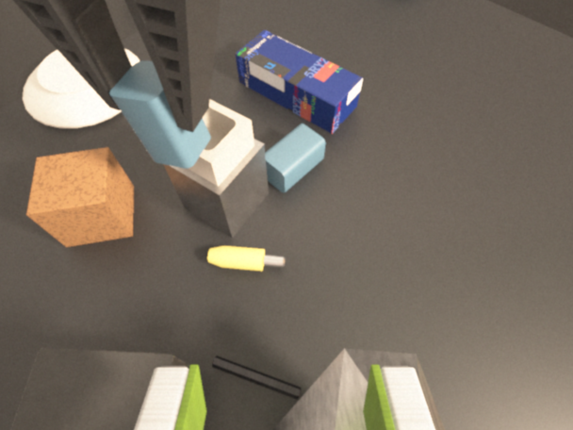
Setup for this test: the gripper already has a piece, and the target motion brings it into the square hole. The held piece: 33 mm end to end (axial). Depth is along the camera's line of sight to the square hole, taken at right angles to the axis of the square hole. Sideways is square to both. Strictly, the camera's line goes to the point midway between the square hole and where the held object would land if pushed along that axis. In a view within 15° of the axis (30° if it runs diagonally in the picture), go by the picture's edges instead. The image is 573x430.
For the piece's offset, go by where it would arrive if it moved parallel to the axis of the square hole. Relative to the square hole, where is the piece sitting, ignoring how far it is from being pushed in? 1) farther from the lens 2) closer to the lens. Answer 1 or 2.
2

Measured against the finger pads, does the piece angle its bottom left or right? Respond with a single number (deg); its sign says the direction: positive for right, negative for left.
10

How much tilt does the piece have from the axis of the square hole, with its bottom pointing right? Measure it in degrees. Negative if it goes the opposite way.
6

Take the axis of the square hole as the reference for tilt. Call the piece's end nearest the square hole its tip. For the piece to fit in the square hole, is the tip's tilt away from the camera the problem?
No

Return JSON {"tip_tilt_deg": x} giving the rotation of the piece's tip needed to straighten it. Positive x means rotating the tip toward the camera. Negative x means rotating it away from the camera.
{"tip_tilt_deg": -8}

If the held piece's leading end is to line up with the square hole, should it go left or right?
Right

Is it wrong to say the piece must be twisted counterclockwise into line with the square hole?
Yes
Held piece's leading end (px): (182, 147)
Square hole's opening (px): (206, 127)
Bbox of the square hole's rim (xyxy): [173, 103, 239, 152]
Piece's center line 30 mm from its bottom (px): (149, 86)
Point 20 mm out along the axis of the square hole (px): (196, 91)
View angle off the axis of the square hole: 43 degrees
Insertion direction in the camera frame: [0.01, 0.50, 0.87]
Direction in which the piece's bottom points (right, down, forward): [0.16, 0.57, 0.81]
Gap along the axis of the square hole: 2.1 mm
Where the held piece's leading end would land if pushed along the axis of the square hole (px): (183, 150)
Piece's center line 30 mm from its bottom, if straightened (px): (160, 91)
